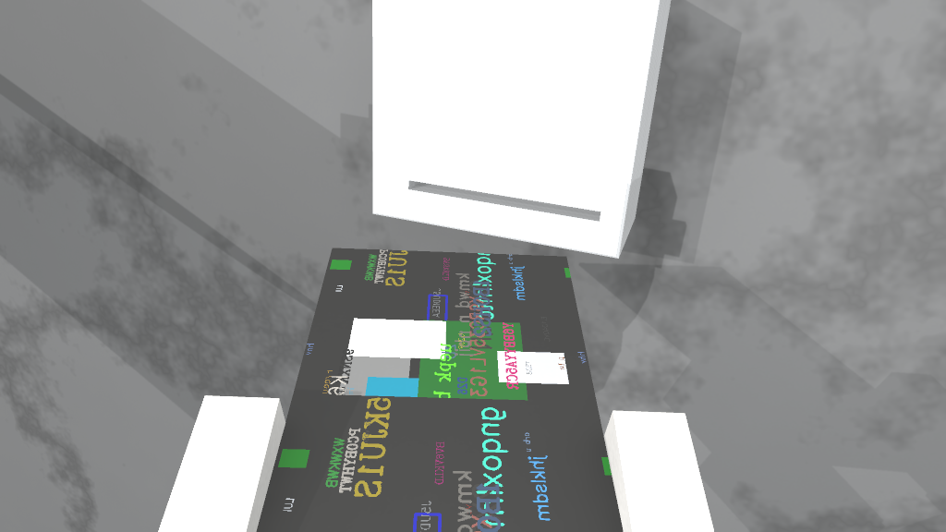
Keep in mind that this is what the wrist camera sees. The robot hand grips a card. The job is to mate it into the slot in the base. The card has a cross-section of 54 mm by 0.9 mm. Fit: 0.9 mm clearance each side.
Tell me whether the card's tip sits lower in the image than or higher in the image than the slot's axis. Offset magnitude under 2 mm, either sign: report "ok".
ok
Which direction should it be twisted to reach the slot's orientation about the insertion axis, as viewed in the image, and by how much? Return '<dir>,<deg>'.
counterclockwise,2
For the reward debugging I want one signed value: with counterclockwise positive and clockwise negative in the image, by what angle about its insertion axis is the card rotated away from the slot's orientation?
-2°
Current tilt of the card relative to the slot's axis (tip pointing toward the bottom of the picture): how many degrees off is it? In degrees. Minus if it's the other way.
-14
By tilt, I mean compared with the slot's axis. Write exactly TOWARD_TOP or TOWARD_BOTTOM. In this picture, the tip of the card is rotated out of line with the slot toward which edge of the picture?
TOWARD_TOP
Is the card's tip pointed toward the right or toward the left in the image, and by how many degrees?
Toward the left, 19°
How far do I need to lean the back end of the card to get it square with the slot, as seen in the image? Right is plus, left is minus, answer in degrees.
-19°
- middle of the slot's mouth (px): [500, 200]
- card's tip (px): [450, 253]
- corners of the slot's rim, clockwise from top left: [408, 180], [600, 211], [599, 221], [408, 189]
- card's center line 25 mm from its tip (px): [448, 325]
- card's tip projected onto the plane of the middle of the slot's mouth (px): [499, 205]
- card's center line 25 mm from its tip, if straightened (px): [405, 297]
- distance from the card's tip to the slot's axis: 1.6 mm
